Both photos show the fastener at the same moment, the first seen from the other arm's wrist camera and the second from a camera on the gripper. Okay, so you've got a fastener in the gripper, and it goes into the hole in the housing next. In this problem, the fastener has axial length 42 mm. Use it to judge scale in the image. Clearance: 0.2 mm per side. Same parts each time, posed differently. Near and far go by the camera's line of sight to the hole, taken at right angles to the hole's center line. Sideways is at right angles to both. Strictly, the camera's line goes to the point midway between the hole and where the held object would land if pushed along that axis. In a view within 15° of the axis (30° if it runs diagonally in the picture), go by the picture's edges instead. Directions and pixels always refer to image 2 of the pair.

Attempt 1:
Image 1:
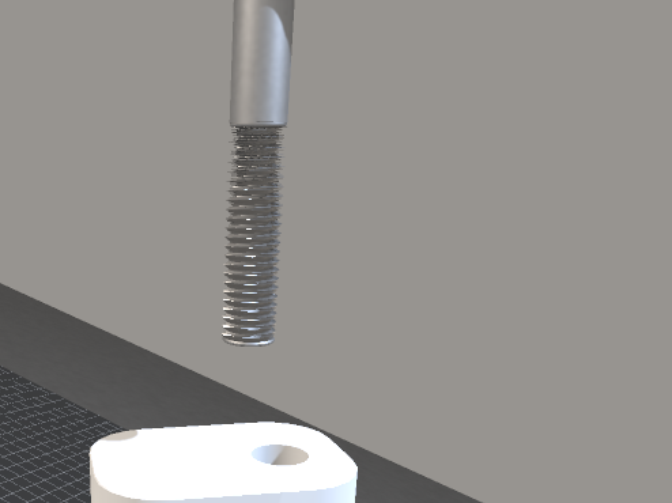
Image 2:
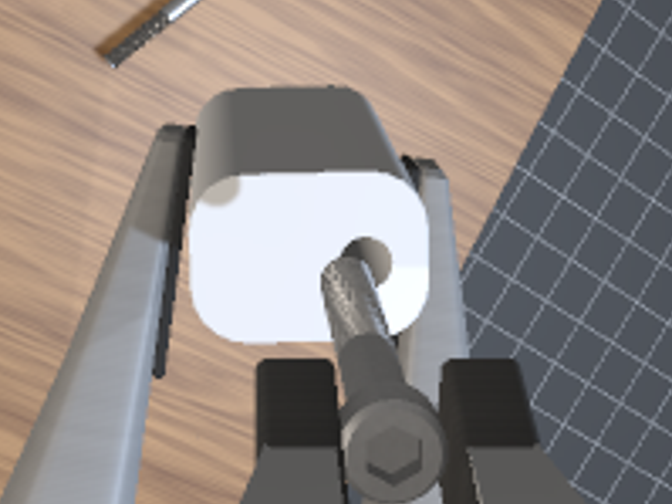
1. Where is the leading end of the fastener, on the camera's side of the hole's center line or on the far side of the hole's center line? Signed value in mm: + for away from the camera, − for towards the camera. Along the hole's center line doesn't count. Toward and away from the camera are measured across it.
-3.0
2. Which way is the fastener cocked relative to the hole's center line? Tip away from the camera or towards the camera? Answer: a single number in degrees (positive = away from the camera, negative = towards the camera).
-1
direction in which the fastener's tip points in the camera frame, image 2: [-0.01, -0.11, 0.99]

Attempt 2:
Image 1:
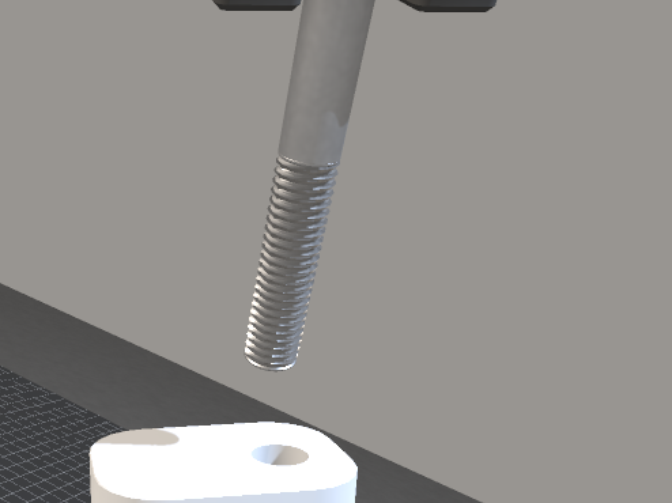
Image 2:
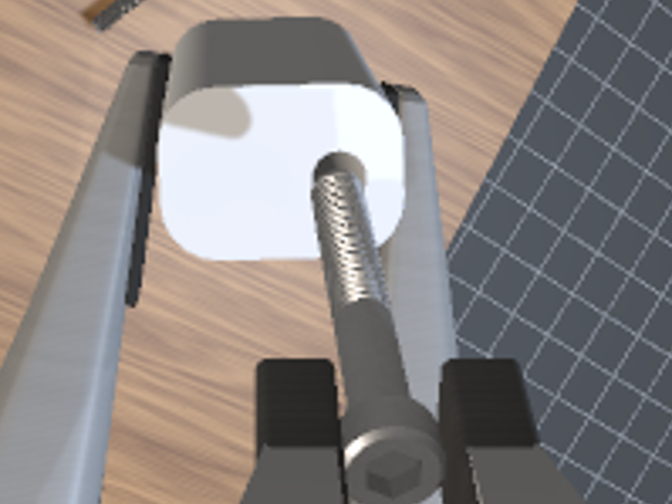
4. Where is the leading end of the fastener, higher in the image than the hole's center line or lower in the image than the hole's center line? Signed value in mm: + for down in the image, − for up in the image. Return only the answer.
-1.4
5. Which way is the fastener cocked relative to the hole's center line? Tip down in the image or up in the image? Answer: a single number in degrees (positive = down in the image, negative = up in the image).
-19
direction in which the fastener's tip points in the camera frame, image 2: [-0.04, -0.40, 0.92]

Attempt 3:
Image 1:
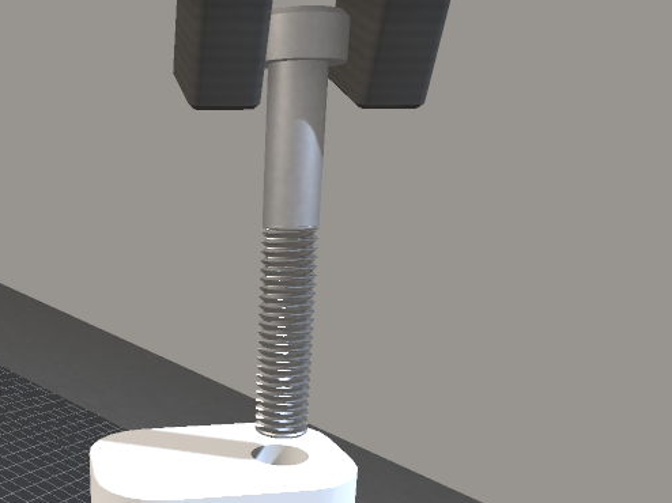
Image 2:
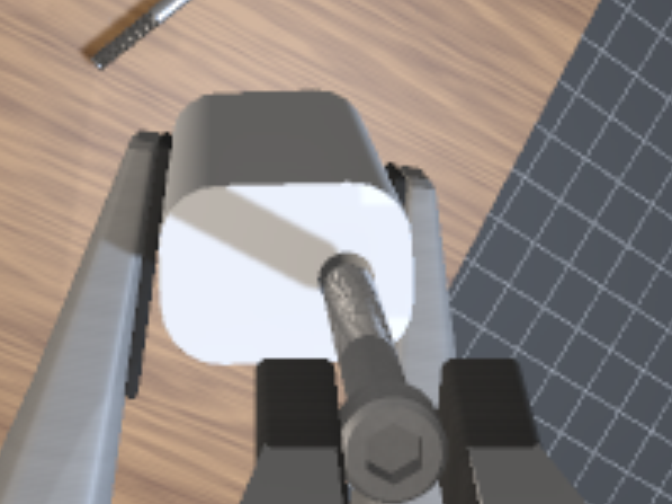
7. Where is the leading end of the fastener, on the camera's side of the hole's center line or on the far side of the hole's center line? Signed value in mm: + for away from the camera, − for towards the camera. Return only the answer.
0.0
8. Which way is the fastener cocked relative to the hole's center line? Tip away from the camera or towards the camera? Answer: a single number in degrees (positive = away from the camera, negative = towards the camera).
0
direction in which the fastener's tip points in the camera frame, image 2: [0.00, -0.08, 1.00]

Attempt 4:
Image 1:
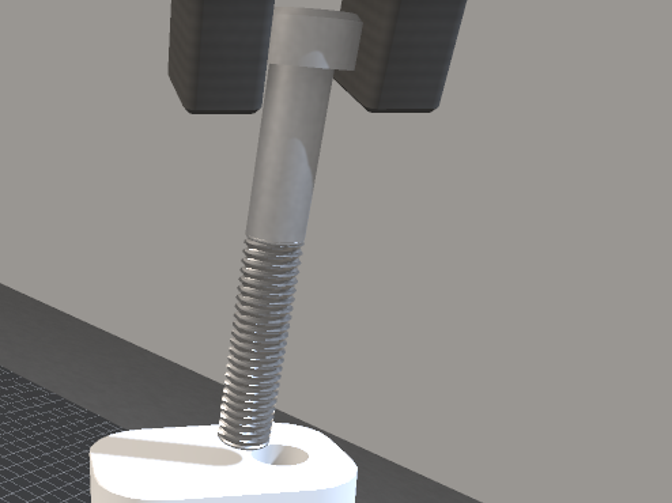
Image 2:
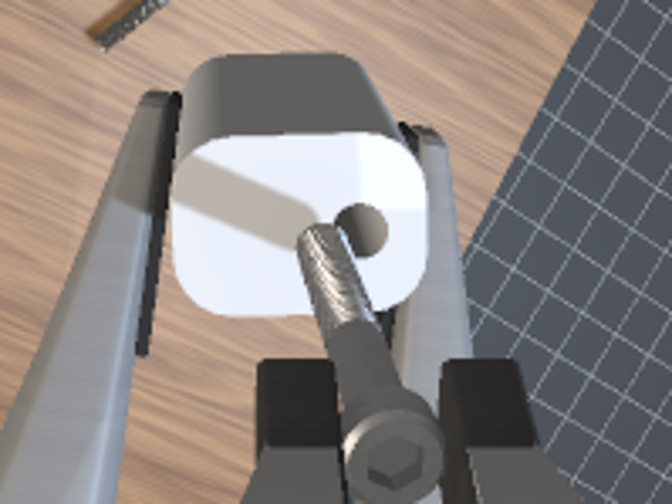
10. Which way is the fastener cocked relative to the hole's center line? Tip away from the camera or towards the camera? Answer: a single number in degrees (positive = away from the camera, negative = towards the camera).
-9
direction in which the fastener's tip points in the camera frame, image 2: [-0.08, -0.22, 0.97]

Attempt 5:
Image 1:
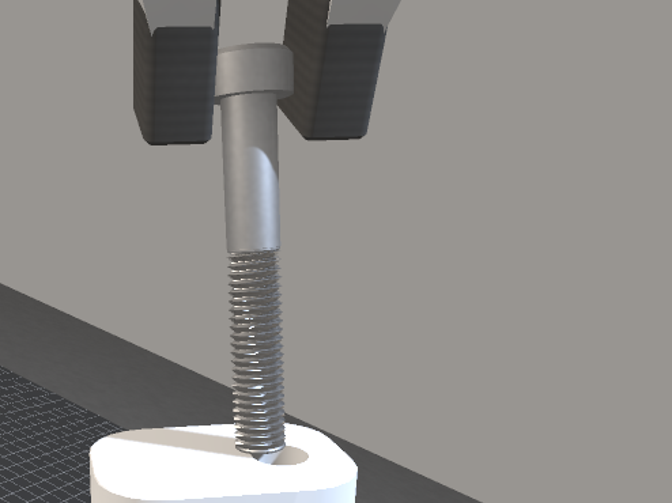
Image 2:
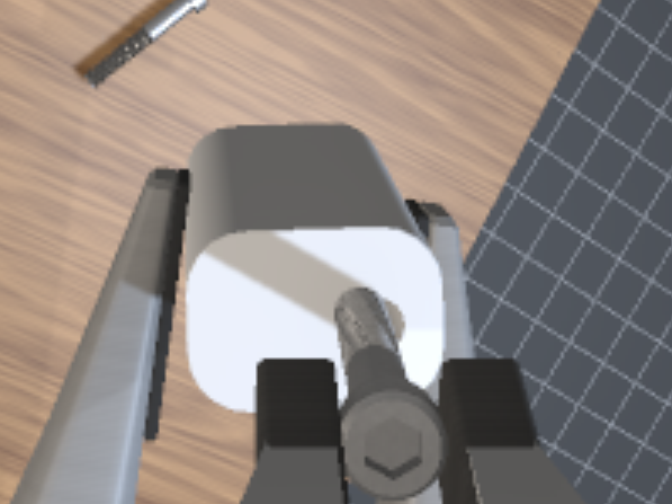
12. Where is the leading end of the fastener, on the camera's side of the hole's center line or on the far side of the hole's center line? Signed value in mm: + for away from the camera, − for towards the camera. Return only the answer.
-2.2
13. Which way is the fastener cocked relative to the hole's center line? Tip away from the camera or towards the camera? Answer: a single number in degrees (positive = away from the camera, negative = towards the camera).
5
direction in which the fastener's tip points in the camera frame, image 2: [0.03, -0.01, 1.00]

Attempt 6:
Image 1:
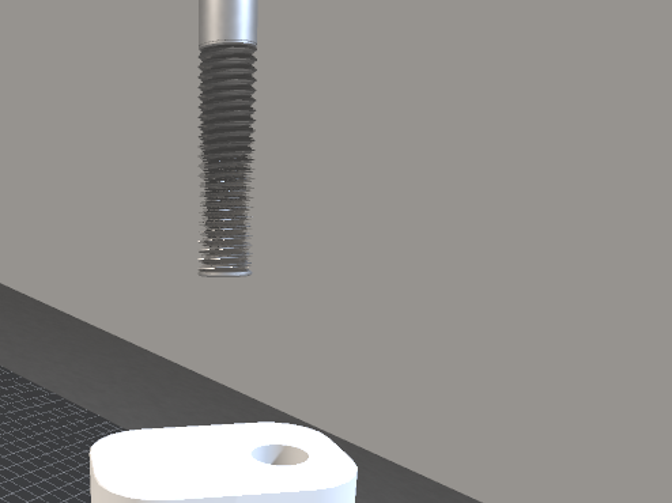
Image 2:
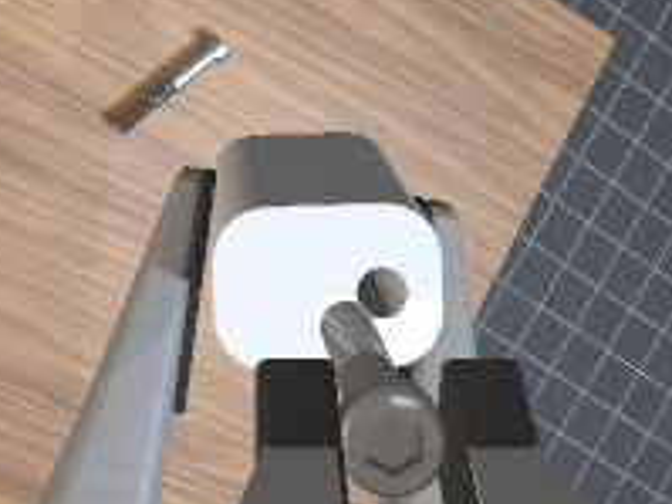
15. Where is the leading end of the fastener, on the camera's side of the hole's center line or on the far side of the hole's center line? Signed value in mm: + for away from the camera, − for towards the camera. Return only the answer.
-3.9
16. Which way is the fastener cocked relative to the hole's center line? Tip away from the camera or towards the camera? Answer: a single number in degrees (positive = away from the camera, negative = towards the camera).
3
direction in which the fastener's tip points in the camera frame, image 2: [-0.01, 0.04, 1.00]
